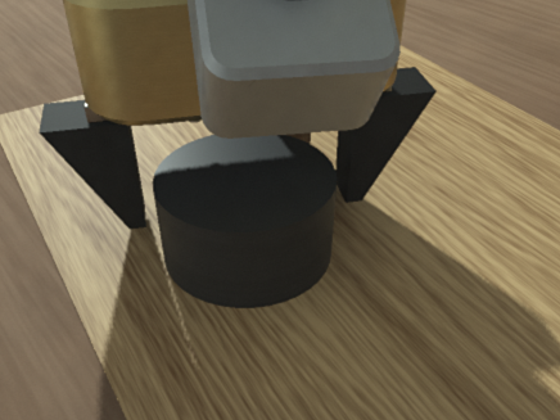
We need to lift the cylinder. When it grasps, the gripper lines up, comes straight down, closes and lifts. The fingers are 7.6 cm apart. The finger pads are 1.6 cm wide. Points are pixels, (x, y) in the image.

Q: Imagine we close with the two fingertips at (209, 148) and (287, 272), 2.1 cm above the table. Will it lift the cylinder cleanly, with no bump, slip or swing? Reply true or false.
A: true
